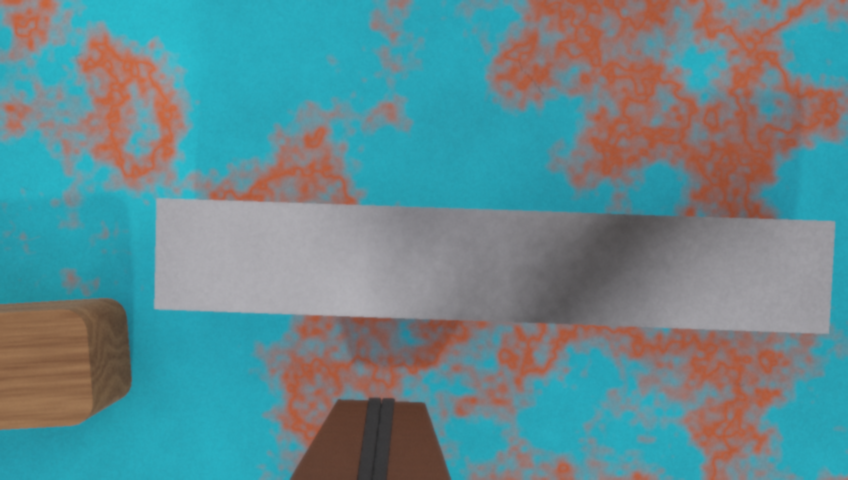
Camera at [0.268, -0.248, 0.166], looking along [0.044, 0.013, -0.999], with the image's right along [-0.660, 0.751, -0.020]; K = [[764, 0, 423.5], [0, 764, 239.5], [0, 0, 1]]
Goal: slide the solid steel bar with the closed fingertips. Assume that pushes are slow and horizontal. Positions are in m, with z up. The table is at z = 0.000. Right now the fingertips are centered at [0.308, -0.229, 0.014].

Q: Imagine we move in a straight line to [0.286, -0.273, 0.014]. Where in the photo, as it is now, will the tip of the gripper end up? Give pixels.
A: [284, 194]

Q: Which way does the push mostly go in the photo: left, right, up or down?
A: up

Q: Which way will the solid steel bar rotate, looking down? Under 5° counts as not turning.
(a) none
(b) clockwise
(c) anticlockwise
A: b
